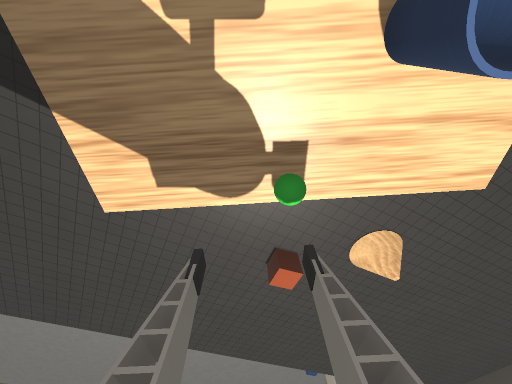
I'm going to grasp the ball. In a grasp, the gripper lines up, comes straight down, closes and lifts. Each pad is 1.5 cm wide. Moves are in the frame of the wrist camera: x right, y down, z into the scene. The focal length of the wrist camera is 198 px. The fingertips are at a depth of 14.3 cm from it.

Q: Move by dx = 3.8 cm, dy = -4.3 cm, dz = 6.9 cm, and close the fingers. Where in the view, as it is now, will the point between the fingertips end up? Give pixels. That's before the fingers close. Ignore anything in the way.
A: [289, 195]

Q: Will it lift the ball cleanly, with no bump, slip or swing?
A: Yes.

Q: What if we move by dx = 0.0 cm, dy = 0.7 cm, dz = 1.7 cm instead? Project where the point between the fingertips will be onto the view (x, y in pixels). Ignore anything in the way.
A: [254, 258]

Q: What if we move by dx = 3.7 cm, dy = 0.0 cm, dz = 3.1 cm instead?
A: [296, 244]
